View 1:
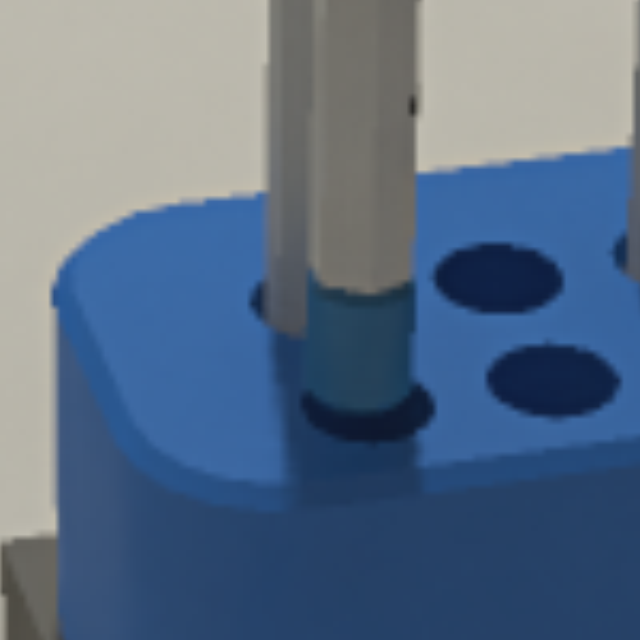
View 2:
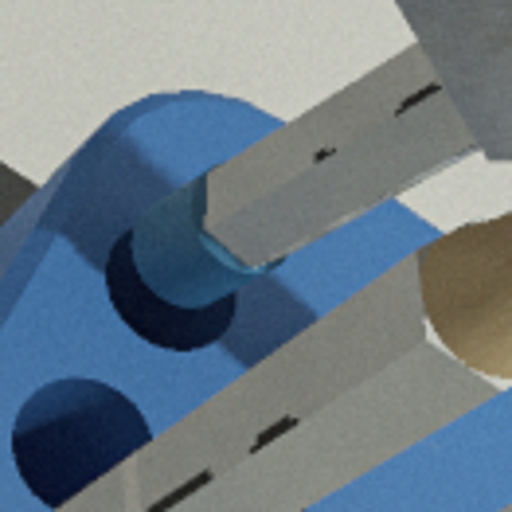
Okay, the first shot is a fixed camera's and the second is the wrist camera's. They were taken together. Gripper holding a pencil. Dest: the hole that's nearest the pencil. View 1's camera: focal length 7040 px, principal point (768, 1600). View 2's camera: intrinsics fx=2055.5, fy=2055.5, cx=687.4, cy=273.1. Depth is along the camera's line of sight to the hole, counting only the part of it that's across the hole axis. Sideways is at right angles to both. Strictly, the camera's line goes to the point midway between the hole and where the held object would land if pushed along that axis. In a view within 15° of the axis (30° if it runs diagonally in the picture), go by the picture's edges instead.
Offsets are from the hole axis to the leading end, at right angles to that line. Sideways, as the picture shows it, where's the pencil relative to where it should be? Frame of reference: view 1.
Too far left
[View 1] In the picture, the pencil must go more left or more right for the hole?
More right
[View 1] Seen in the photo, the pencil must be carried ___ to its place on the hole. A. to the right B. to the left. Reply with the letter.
A
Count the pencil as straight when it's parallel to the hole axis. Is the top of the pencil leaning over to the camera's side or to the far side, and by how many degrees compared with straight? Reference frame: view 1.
To the far side, 5.7 degrees.
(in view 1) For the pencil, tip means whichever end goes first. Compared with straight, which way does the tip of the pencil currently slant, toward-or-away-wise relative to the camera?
Toward the camera
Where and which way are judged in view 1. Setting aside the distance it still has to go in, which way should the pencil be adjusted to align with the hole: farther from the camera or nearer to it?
Farther
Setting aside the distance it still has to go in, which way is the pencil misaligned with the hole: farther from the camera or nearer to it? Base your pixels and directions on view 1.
Nearer
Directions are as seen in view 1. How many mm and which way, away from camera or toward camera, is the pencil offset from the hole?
1.3 mm toward the camera.
